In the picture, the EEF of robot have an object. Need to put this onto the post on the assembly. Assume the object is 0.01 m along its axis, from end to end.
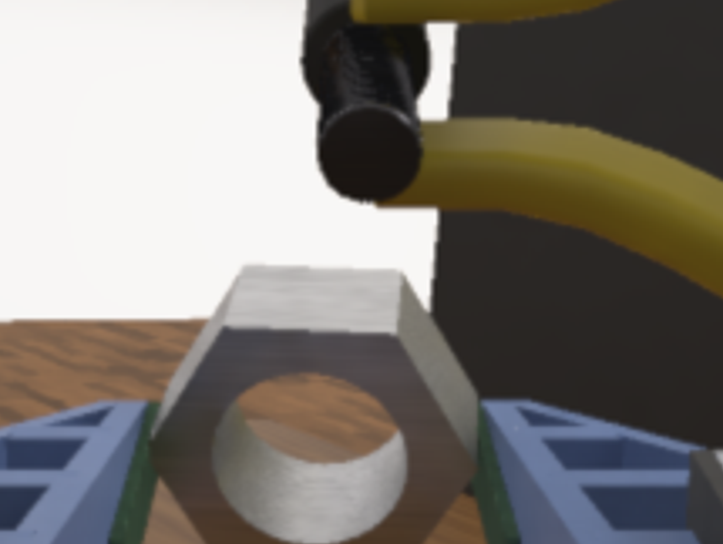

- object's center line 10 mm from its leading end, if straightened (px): (320, 459)
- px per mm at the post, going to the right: 9.3
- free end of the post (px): (369, 155)
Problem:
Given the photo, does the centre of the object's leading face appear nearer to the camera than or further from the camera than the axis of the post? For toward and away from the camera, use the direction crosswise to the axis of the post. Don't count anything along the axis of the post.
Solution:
nearer
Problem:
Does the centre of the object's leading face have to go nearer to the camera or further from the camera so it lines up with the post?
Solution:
further
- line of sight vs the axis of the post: 20°
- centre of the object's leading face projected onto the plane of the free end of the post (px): (331, 132)
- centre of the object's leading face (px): (322, 386)
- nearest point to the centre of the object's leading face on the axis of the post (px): (379, 418)
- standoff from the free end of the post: 57.1 mm
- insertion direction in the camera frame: [0.02, -0.35, 0.94]
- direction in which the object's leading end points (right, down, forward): [0.09, -0.36, 0.93]
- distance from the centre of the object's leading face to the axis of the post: 4.9 mm
